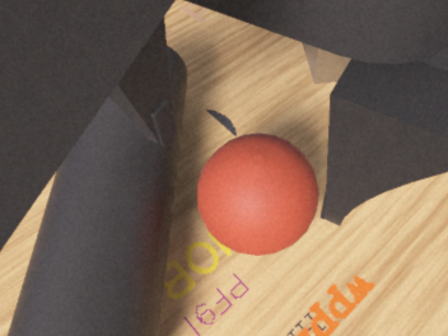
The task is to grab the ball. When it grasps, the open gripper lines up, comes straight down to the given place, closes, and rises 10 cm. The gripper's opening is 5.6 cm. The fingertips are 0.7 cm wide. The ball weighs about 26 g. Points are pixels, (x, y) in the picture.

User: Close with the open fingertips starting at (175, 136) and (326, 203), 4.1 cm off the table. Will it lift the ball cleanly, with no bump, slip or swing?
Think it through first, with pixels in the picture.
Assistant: Way in: clear.
The fingers overlap it by 0.3 cm from their tips.
They meet a corner or a slope.
That's too steep for friction to hold.
Answer: No.
